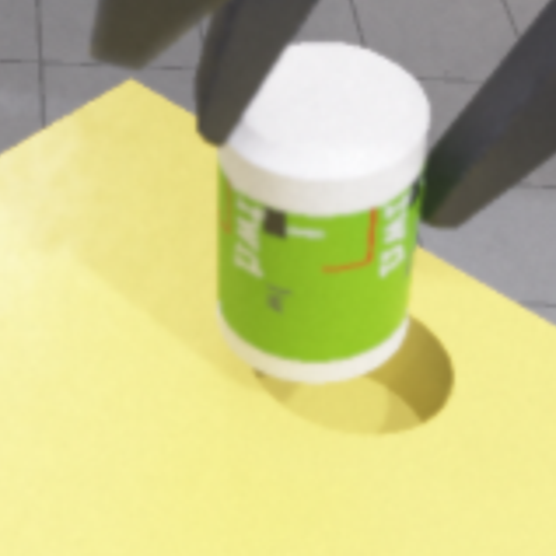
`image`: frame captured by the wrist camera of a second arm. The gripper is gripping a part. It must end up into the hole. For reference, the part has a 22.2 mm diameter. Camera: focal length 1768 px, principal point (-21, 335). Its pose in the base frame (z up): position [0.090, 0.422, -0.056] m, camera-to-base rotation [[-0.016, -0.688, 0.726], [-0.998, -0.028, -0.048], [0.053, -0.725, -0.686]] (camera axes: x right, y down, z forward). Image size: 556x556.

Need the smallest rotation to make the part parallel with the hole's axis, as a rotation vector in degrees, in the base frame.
[9, 2, 0]
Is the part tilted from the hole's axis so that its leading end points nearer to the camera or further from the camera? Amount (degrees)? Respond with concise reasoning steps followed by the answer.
Leading end at (311, 325)
30 mm back along its center line: (320, 130)
If it were straight, that would be at (361, 122)
The difference has a component of 14.1 px nearer to the camera
At about 5.41 px/mm, that's 14.1 / 5.41 = 2.6 mm
Its top leans asin(2.6 / 30) = 5° that way, so its leading end points further from the camera
=> 5° further
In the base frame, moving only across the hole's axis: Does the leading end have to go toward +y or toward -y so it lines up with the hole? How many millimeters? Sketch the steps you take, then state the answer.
Move to the right ≈ 5.6 mm, along [-0.32, -0.95, 0.00]
Move further from the camera ≈ 0.9 mm, along [0.95, -0.32, 0.00]
y: 5.6 × -0.95 + 0.9 × -0.32 = -5.6 mm
=> 5.6 mm -y
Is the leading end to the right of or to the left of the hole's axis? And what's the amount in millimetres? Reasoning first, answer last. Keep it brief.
Leading end at (311, 325), hole at (350, 360)
Gap along the axis ≈ 4.7 mm
Pushed straight in, it lands at (303, 353)
Its miss has a component of 47.1 px to the left
Scale that way ≈ 8.4 px/mm
Offset = 47.1 / 8.4 = 5.6 mm
=> 5.6 mm left
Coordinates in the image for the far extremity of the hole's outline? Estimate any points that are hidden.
(366, 296)
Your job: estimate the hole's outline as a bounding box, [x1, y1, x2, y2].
[248, 291, 454, 435]
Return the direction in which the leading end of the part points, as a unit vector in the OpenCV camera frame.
[0.10, 0.69, 0.71]
